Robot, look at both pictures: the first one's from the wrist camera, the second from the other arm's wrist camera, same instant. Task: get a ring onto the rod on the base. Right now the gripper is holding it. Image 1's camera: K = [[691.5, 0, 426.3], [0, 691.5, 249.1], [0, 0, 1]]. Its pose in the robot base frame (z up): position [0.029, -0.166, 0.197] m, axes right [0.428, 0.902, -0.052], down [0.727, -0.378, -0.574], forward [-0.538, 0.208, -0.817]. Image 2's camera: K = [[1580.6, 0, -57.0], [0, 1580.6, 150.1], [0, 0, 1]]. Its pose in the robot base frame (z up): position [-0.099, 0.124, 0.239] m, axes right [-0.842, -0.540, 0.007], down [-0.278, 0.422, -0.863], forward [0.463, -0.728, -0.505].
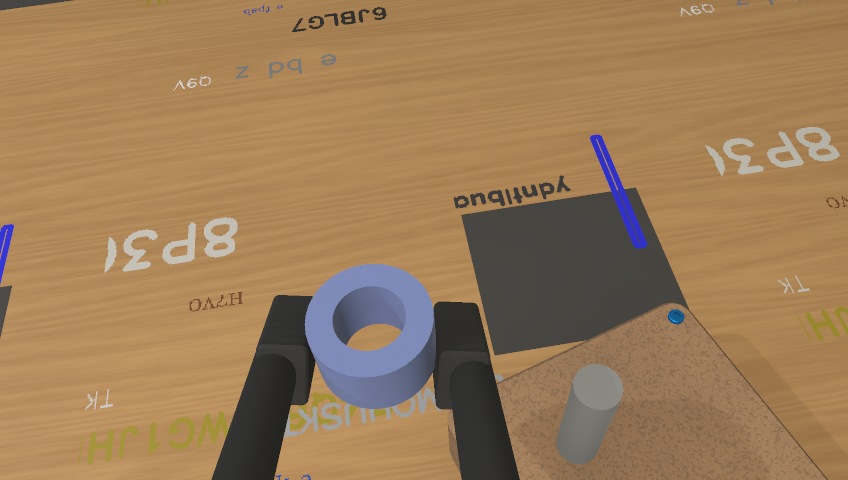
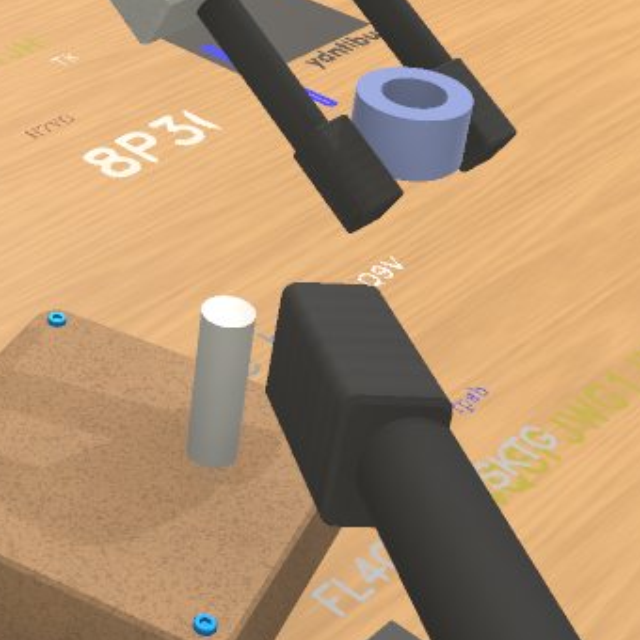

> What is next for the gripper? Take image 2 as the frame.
Shift the ring 28.4 mm left and 33.9 mm to the near side. Then push it straight on.
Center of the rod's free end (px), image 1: x=598, y=386
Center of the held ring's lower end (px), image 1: x=377, y=353
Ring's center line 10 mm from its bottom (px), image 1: x=371, y=327
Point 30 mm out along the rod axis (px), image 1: x=623, y=316
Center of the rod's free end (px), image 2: x=228, y=311
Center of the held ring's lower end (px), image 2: x=403, y=153
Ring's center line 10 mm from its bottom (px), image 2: x=411, y=109
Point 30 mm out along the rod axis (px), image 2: x=244, y=178
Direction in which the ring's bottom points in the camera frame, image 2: [-0.01, 0.86, 0.51]
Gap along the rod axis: 21.0 mm
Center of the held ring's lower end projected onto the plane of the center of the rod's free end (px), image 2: x=387, y=241
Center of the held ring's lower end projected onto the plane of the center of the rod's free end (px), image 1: x=388, y=398
